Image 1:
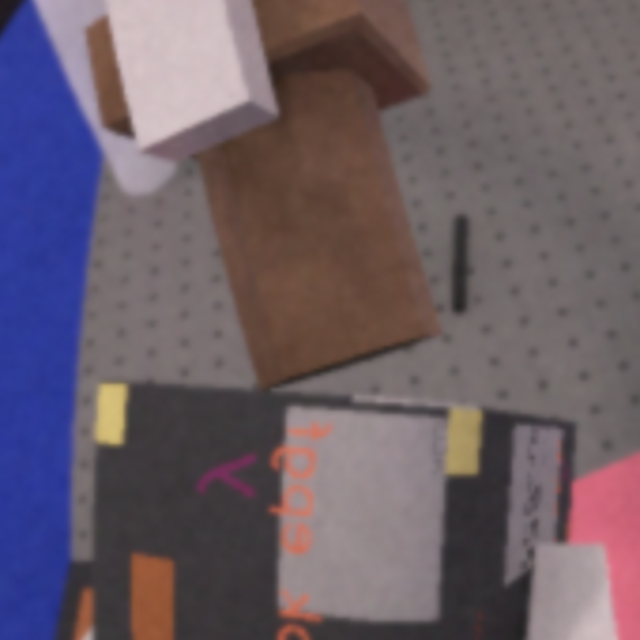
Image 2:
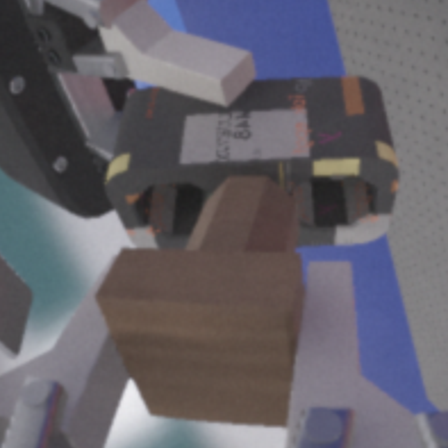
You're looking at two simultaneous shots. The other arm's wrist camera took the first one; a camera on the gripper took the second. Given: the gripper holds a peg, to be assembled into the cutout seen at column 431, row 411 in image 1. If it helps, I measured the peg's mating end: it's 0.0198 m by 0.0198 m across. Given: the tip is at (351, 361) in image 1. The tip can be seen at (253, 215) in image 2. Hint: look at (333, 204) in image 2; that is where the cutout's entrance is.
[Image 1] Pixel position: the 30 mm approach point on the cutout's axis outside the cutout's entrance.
(451, 185)

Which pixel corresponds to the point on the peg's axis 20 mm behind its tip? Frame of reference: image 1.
(303, 191)

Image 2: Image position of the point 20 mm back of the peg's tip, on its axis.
(234, 275)

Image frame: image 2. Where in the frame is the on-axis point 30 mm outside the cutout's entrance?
(348, 323)

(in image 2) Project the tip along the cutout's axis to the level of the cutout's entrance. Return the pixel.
(253, 198)

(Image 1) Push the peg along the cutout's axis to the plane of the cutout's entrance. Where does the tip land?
(348, 403)

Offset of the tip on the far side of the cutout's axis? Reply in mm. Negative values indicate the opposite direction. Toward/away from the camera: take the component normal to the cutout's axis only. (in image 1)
-15.7

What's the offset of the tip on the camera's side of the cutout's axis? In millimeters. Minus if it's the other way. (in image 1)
15.7

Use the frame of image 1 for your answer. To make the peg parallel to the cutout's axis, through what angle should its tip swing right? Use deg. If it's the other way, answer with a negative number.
-22

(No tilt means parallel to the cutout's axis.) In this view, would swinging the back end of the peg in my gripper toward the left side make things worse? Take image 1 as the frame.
Yes

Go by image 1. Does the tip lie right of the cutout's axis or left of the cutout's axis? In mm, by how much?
10.0 mm left

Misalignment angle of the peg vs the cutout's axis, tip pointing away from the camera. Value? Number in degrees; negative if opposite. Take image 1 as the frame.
2

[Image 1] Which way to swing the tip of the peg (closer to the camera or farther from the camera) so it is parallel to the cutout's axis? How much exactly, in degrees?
2° closer

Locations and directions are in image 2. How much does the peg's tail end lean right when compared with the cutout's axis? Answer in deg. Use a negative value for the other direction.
-9
